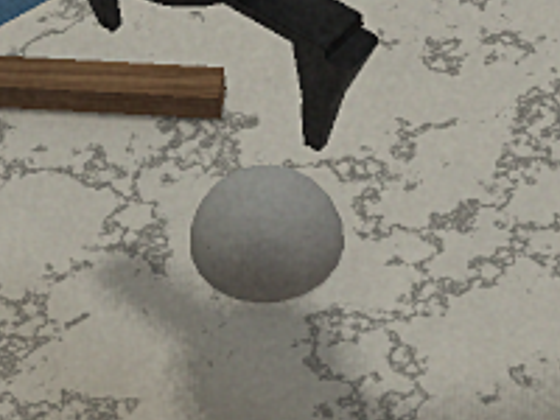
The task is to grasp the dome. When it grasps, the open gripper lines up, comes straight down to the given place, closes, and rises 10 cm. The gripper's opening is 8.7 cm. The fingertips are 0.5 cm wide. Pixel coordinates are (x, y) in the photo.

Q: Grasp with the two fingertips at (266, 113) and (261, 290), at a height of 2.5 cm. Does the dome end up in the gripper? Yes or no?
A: No
